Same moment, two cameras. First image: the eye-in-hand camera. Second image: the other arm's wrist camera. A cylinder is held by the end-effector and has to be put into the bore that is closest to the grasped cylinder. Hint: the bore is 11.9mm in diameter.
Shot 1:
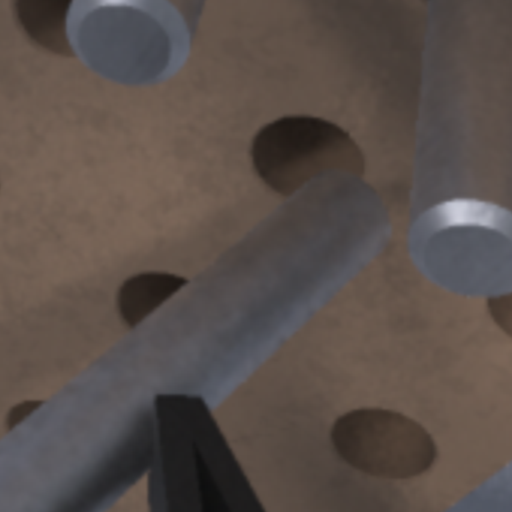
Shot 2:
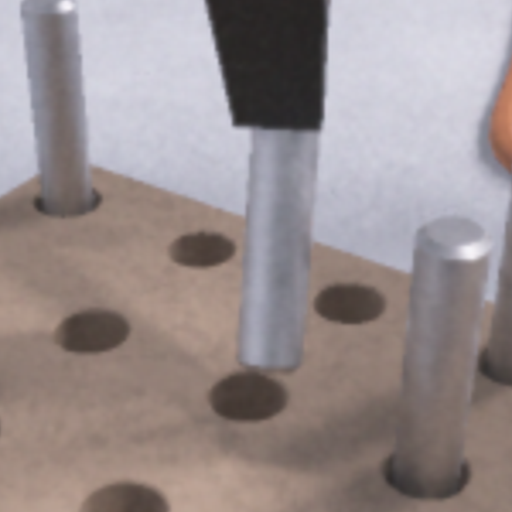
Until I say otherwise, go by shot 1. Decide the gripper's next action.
Tilt the cylinder's tail end 28 degrees right, pivoting on its tip. Move the cylinder 0.0055 m left and 0.0037 m farther from the camera. Then guide it straight in.
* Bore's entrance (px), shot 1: (307,163)
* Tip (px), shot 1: (355,206)
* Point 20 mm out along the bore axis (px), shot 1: (282,298)
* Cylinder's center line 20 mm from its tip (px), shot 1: (234,313)
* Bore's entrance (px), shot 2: (247,395)
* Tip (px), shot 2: (268,369)
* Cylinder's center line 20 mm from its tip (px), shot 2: (278,227)
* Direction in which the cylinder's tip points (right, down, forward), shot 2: [-0.07, 0.98, 0.19]
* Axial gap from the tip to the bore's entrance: 0.0092 m
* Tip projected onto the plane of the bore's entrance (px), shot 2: (267,419)
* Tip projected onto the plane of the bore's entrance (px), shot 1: (363,146)

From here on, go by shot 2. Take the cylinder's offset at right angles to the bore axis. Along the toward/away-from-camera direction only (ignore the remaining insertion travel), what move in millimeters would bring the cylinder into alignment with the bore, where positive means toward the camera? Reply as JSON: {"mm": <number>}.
{"mm": -5.9}

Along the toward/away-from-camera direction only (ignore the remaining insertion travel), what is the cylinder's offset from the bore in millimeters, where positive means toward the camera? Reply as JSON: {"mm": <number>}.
{"mm": 5.9}

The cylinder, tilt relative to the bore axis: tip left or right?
Left

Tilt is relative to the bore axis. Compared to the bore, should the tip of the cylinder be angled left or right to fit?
Right.
